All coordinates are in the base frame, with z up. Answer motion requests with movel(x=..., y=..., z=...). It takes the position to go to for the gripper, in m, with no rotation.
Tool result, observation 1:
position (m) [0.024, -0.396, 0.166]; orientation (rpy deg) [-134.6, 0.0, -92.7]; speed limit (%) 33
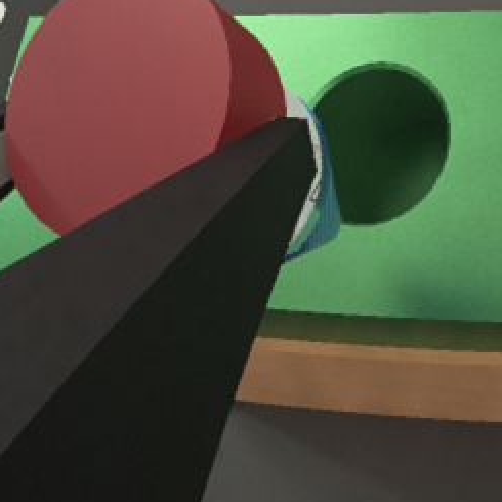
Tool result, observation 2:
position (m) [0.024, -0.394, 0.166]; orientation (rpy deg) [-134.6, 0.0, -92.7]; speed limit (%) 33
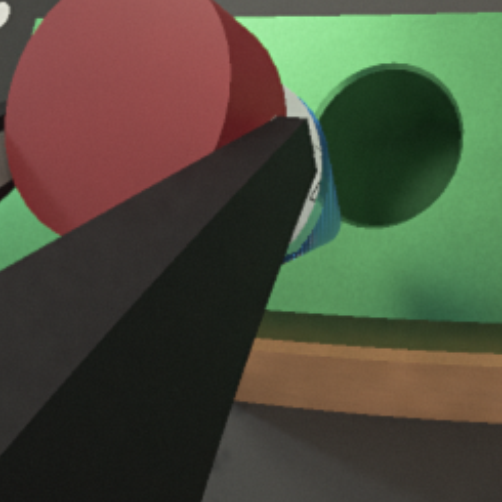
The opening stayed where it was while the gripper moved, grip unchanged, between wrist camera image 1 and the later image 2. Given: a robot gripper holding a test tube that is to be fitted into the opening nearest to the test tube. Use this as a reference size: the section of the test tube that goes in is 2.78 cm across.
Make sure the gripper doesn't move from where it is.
movel(x=0.024, y=-0.394, z=0.166)

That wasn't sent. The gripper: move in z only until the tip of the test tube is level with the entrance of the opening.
movel(x=0.024, y=-0.394, z=0.150)

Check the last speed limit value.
33%
